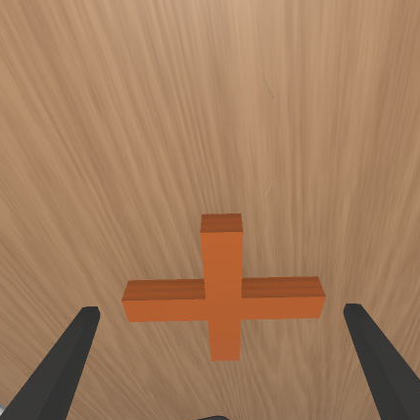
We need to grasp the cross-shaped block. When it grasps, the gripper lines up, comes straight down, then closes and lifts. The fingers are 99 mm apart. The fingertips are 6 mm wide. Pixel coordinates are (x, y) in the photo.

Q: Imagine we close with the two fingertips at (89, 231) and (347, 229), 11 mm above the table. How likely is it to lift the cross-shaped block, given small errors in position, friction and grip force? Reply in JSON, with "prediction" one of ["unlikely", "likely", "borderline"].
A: {"prediction": "borderline"}
